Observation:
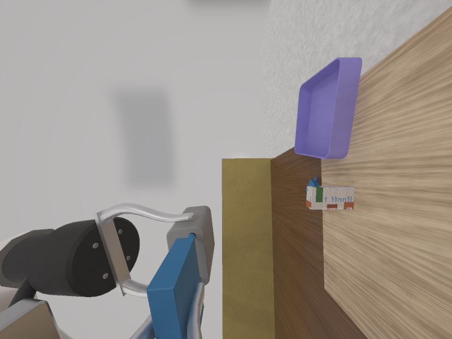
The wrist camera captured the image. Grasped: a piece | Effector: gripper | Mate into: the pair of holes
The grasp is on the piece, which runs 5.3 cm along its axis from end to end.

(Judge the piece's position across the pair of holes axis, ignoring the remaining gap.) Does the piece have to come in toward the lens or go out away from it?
out
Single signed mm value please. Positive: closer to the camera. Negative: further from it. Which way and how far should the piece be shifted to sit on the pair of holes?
-3.3
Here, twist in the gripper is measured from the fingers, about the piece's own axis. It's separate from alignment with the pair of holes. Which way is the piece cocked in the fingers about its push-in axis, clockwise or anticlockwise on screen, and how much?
anticlockwise, 5°
